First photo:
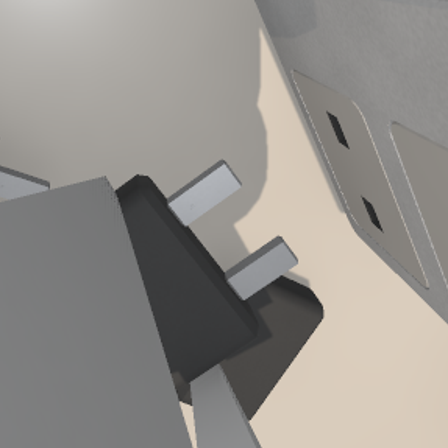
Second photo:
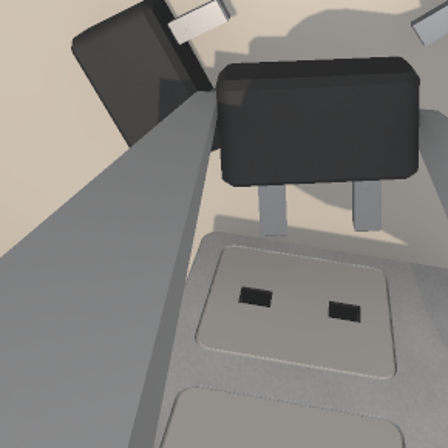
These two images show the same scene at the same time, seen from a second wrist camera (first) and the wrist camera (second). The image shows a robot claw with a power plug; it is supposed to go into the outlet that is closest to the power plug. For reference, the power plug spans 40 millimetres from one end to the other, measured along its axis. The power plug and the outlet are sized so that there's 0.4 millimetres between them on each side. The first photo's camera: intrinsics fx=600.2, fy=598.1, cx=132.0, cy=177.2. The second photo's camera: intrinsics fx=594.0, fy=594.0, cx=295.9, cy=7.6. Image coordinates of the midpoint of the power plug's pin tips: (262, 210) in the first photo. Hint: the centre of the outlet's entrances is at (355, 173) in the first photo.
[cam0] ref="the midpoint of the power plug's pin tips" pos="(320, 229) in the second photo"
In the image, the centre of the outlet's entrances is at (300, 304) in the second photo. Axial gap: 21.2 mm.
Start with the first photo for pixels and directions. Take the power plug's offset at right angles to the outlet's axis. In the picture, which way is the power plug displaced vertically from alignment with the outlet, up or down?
Up

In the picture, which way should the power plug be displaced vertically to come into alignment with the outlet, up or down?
Down

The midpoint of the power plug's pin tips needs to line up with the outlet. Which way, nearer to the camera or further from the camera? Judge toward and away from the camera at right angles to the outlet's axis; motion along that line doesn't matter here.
Further

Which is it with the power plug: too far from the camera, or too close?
Too close to the camera, 0.8 mm.

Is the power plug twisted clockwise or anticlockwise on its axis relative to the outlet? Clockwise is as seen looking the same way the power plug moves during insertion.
Anticlockwise

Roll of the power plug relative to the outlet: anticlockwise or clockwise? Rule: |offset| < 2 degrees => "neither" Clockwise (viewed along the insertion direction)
Anticlockwise

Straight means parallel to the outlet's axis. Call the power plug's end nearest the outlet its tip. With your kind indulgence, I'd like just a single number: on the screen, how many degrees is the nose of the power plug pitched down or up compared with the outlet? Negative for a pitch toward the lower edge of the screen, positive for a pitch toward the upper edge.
+8°

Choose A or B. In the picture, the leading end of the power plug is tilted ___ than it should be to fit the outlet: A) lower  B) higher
B

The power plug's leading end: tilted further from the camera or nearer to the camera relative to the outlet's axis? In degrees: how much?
5 degrees nearer

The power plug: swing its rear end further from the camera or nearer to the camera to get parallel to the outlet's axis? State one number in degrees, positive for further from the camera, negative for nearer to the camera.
-5

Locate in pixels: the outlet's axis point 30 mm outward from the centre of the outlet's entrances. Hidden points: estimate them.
(229, 237)

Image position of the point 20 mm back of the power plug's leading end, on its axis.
(187, 263)

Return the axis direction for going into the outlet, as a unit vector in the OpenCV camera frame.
[0.88, -0.46, -0.08]

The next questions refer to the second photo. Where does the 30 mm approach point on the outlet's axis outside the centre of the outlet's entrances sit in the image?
(316, 196)

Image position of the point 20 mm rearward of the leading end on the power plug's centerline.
(318, 152)

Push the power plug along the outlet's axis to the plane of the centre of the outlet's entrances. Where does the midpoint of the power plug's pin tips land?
(308, 304)

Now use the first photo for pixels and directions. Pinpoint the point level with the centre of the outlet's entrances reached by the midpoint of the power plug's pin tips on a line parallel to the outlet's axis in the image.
(351, 164)
